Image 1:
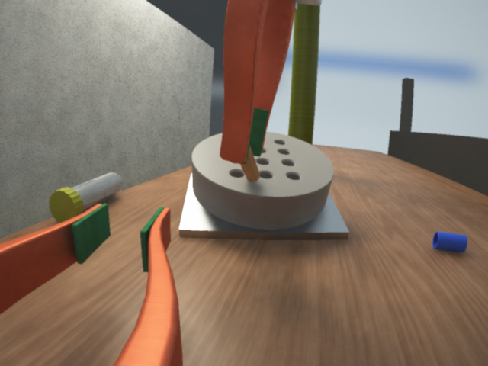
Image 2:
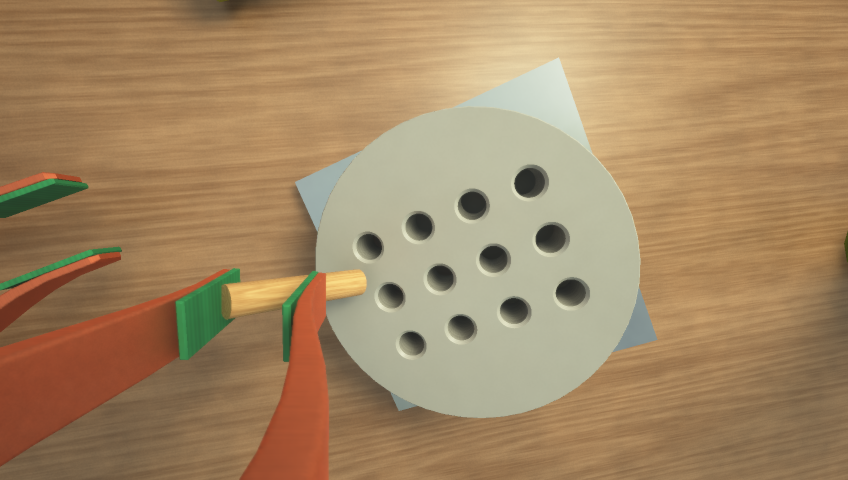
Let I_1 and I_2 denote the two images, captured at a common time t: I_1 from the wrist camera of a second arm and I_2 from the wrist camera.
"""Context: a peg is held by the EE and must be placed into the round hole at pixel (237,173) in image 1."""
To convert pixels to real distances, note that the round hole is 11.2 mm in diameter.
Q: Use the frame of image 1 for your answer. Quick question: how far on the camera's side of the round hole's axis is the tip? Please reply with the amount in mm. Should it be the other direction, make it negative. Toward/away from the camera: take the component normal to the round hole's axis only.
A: 7.7

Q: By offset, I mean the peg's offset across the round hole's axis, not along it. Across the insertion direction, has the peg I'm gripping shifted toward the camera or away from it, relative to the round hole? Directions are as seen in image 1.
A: It has shifted toward the camera.

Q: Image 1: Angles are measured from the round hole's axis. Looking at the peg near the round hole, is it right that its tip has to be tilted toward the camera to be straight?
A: Yes

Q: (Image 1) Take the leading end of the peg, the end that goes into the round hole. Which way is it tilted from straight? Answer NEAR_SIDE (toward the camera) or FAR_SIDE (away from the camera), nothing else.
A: FAR_SIDE

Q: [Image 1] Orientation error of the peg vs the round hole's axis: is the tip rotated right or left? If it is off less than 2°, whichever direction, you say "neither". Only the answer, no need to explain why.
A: Right
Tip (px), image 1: (253, 176)
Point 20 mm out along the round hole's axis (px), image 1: (239, 150)
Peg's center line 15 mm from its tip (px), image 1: (248, 165)
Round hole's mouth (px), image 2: (368, 247)
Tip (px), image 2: (358, 282)
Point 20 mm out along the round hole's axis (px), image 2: (350, 259)
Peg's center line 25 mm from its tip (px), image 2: (302, 290)
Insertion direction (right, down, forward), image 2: [0.16, -0.19, 0.97]
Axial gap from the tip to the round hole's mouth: 3.1 mm
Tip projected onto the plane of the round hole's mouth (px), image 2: (360, 279)
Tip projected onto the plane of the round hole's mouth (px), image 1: (252, 179)
